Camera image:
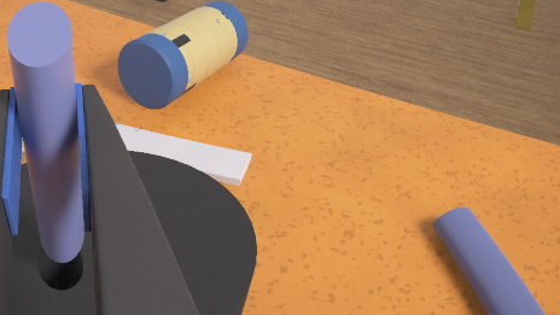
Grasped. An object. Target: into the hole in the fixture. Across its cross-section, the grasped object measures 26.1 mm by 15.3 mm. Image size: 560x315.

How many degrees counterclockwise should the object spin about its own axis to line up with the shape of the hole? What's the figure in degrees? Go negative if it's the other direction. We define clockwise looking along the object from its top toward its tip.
6
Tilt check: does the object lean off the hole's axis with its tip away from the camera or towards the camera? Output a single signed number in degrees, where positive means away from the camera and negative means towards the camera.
14
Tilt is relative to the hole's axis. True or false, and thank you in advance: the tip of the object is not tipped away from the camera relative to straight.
False
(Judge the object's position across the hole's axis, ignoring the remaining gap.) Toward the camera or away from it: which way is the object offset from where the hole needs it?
Toward
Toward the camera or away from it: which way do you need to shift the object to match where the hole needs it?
Away
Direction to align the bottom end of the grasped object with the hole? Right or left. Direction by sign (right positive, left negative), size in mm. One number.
-1.5
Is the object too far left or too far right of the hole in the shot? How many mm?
Right, 1.5 mm
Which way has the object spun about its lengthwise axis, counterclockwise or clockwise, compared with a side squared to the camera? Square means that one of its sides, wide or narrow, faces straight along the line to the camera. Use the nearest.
Clockwise
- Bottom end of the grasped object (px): (62, 230)
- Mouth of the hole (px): (59, 262)
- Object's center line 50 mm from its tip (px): (51, 136)
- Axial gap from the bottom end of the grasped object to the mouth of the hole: 19.5 mm
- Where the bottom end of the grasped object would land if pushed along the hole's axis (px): (64, 267)
